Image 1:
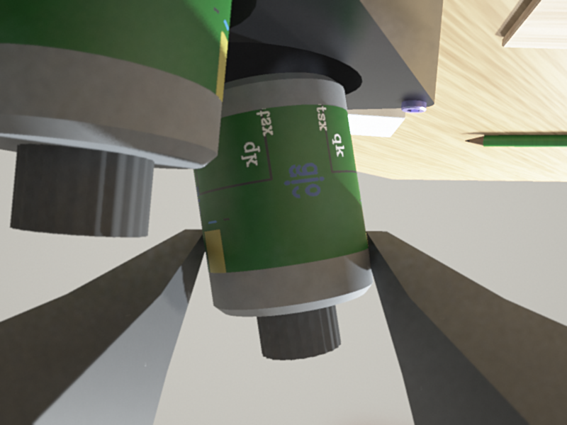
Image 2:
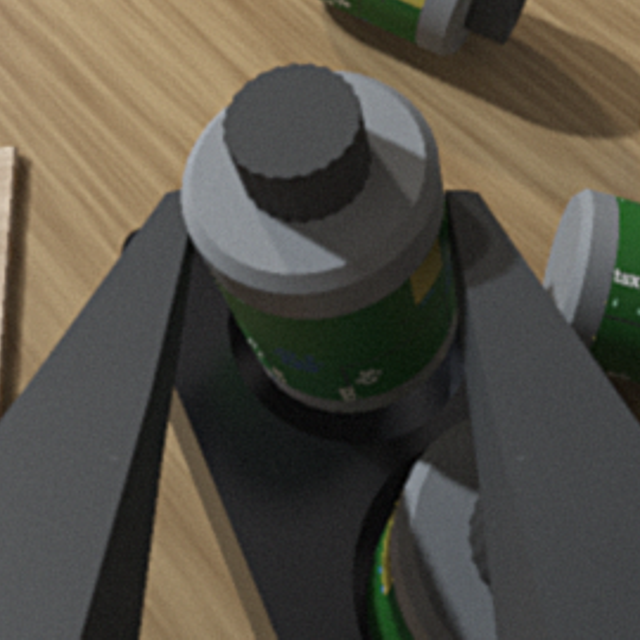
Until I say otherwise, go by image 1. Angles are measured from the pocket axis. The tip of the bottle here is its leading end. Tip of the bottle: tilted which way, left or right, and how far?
13.4° to the left
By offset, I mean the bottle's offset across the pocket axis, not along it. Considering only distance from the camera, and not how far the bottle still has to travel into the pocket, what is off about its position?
It is too close to the camera
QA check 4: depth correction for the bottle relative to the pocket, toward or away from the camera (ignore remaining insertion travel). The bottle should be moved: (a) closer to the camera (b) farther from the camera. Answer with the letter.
b
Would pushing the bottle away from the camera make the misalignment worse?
No
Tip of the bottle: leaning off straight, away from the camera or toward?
Away
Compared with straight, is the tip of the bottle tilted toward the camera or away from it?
The tip is tilted 1.5° away from the camera.
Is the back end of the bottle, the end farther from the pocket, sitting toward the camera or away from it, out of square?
Toward the camera
